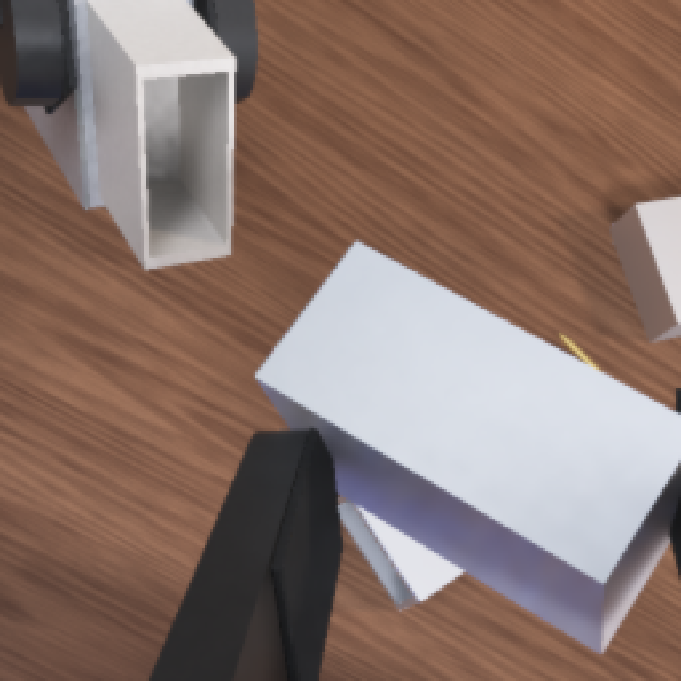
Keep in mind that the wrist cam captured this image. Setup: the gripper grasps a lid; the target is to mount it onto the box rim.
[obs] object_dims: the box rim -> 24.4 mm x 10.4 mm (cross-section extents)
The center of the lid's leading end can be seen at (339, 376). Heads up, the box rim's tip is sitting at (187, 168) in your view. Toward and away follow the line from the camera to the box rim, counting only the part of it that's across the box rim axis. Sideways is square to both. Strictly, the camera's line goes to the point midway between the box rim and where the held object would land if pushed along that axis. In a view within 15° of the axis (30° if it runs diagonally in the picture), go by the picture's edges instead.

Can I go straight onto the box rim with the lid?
No. Tilt the lid's rear end 22.2° to the left and 17.5° nearer to the camera, pivoting on its leading end. Twist it 30.1° clockwise, as seen from its rear end. Move the lid 3.4 mm nearer to the camera. Then slide it straight on.

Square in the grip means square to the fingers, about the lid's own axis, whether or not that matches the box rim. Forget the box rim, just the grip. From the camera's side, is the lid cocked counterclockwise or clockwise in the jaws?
counterclockwise

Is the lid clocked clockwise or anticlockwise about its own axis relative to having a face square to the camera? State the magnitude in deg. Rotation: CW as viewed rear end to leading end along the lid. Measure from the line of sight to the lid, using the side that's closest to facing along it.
14.5° clockwise

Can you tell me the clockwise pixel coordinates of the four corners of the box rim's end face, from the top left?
(135, 65), (235, 57), (231, 255), (144, 270)

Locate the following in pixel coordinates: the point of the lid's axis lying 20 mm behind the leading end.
(519, 481)

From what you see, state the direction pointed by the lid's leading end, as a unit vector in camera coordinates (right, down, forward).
[-0.83, -0.48, 0.27]

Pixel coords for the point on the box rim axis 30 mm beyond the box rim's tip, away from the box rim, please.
(301, 326)

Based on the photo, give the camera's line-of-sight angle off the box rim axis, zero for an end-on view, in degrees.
35.1

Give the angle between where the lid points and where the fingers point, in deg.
62.4

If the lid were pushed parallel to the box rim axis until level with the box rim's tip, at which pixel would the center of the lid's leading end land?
(204, 189)

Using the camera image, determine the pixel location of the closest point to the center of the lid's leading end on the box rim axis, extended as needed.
(323, 356)
